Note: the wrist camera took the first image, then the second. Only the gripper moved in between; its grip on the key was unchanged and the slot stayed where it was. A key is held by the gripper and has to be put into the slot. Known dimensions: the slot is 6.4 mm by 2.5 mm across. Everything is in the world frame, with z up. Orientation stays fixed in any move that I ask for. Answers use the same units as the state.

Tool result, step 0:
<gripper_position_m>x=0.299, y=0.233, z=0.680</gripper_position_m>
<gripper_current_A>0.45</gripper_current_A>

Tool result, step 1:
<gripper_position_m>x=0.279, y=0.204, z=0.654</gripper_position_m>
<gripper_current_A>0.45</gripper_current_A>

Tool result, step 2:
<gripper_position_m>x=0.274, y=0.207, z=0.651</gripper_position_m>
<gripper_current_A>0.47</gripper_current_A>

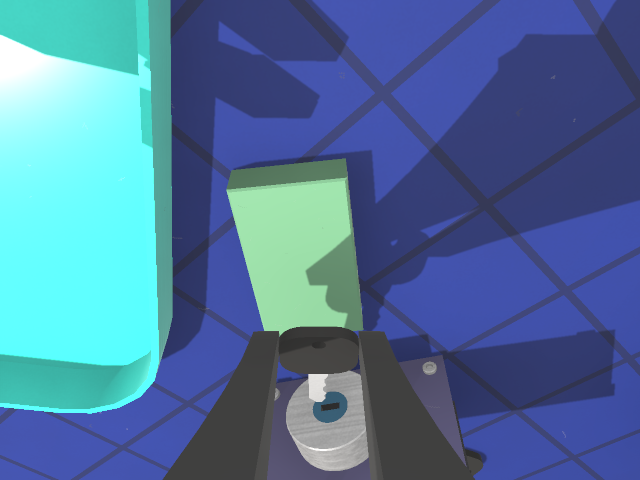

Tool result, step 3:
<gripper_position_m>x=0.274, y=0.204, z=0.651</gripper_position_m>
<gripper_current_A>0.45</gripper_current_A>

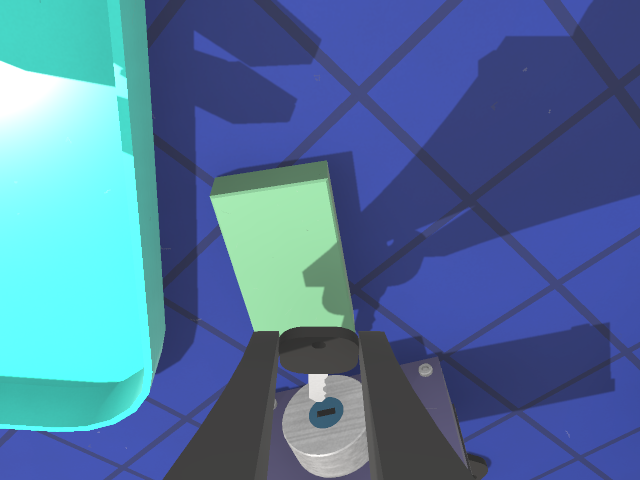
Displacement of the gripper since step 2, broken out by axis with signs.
x=0.000, y=-0.003, z=0.000
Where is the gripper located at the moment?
x=0.274, y=0.204, z=0.651
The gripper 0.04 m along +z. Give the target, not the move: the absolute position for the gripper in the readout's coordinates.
x=0.274, y=0.204, z=0.691
